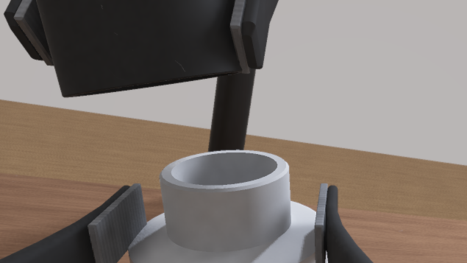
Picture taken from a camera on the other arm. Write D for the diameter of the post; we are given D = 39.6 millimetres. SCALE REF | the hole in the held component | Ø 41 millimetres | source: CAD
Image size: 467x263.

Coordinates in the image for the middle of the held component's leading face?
(160,83)
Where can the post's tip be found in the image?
(225,167)
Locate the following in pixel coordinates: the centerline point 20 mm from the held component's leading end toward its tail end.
(141,3)
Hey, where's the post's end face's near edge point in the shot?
(230,187)
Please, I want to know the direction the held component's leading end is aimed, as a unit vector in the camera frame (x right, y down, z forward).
[0.15, 0.96, 0.23]
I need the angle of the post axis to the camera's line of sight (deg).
72.1°
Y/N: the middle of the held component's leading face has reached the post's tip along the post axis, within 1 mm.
no
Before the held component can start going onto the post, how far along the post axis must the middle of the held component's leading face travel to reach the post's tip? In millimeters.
28.7 mm
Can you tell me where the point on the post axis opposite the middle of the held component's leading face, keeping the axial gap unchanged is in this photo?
(216,74)
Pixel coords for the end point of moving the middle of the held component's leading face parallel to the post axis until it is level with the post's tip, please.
(173,186)
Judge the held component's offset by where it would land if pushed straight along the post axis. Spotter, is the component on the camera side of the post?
Yes
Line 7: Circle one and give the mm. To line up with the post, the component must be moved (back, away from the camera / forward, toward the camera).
Back, away from the camera, 13.4 mm
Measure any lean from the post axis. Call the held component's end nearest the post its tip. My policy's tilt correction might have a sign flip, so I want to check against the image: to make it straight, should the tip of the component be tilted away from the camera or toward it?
The tip should be tilted away from the camera.
